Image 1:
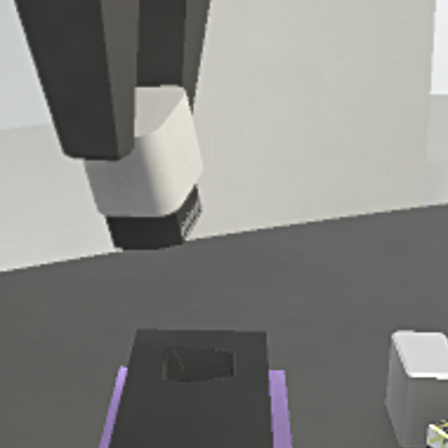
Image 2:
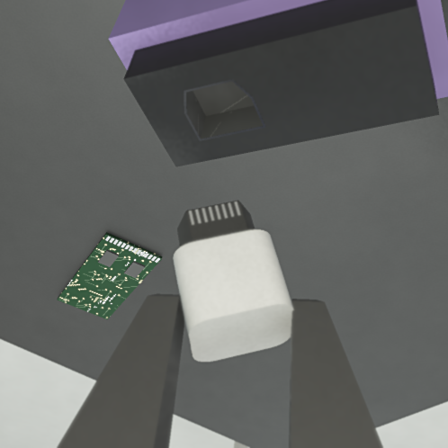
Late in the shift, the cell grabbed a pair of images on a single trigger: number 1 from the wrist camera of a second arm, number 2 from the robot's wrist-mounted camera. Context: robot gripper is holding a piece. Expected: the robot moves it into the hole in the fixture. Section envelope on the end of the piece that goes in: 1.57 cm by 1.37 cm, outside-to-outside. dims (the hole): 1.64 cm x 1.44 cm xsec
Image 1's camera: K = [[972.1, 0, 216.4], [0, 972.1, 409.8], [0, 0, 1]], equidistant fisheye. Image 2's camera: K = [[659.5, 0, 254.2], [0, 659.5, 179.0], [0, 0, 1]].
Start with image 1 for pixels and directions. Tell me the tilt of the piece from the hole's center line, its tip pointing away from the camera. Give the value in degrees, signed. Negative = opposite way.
16

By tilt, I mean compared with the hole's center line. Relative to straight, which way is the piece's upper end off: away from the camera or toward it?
Its upper end is off toward the camera.

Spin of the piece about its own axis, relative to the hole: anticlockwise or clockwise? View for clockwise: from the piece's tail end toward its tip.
clockwise

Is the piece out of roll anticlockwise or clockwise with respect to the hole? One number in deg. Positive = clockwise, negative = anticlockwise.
19

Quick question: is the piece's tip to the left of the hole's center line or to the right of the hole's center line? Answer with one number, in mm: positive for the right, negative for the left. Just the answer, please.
-7.3

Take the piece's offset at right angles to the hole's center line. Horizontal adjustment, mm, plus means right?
7.3 mm

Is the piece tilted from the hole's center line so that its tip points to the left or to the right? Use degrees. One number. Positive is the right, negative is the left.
12

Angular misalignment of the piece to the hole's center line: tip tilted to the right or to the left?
right

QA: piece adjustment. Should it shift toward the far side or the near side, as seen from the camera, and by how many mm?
Near side, 0.7 mm

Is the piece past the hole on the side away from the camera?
Yes
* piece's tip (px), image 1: (161, 227)
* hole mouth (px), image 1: (198, 363)
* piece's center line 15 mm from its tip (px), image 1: (144, 162)
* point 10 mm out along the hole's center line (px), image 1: (198, 318)
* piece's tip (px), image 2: (214, 224)
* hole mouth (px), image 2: (220, 110)
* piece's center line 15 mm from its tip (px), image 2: (229, 284)
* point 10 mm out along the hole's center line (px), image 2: (214, 138)
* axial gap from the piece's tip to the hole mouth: 29.2 mm
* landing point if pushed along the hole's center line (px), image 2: (230, 133)
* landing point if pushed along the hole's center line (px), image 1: (163, 362)

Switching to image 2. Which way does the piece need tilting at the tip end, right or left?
Right
